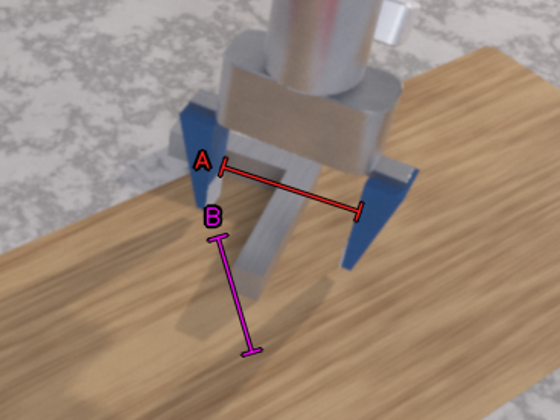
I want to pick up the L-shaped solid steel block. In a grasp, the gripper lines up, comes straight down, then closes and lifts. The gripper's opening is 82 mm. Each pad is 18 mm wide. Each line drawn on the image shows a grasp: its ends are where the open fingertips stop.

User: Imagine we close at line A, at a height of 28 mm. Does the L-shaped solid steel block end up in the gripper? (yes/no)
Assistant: no
